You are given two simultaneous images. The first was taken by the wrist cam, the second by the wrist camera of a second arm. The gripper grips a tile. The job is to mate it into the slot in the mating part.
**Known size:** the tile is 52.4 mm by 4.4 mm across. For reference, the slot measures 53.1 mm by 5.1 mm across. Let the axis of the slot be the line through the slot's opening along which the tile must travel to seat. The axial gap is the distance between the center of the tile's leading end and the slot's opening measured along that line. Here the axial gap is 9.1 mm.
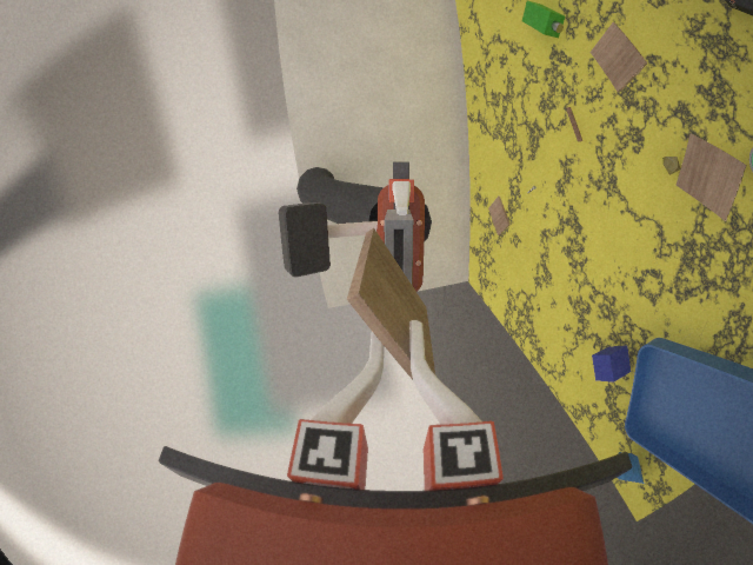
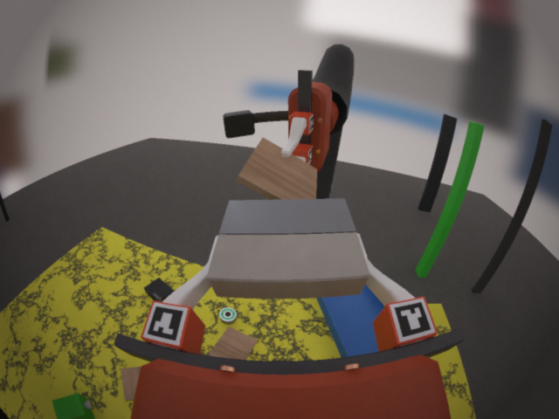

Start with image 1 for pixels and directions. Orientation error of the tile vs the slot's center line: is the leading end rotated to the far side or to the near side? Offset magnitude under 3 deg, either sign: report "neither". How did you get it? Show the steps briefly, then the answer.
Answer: If it were straight, the tile would be seen about 18° from end-on
It's seen about 26° from end-on
Its rear end leans 26 - 18 = 8° to the far side, so its leading end points to the near side
Answer: Near side
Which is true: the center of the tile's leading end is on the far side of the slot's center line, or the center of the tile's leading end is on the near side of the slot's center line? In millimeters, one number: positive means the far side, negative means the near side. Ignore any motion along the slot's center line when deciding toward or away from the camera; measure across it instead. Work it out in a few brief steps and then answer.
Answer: Image 1: leading end at (398, 271), slot at (398, 277)
Image 2: leading end at (276, 199), slot at (287, 209)
Let g be the gap along the axis, d the offset away from image 1's camera, and s the offset to the right in image 1
s ≈ -0.2 mm
In image 1 it looks -3.0 mm out along the axis: 0.33 g + 0.94 d = -3.0
In image 2 it looks 6.0 mm out along the axis: 0.63 g - 0.01 d - 0.77 s = 6.0
Solving: g = 9.2 mm, d = -6.4 mm
Answer: -6.4
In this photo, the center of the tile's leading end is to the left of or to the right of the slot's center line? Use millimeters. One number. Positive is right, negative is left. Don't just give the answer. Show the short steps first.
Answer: Leading end at (398, 271), slot at (398, 277)
Gap along the axis ≈ 9.1 mm
Pushed straight in, it lands at (398, 266)
Its miss has a component of 0.5 px left
Scale that way ≈ 1.84 px/mm
Offset = 0.5 / 1.84 = 0.3 mm
Answer: -0.3
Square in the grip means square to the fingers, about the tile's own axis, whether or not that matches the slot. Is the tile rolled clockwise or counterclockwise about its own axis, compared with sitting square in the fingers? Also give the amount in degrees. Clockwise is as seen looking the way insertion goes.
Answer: 31 deg counterclockwise
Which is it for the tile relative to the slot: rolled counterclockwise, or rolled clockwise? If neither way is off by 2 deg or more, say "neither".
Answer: Counterclockwise
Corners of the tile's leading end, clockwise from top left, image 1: (366, 232), (373, 227), (426, 306), (419, 310)
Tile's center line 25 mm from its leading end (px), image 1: (398, 297)
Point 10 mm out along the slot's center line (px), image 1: (398, 283)
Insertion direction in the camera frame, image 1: [0.04, -0.29, 0.96]
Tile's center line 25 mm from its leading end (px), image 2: (282, 178)
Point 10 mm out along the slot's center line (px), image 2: (287, 199)
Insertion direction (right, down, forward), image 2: [0.01, 0.59, -0.81]
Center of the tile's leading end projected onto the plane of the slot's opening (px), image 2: (275, 209)
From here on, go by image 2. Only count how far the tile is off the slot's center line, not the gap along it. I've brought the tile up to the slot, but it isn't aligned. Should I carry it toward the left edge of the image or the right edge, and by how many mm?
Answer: The right edge, 6.3 mm
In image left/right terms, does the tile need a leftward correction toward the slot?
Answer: No
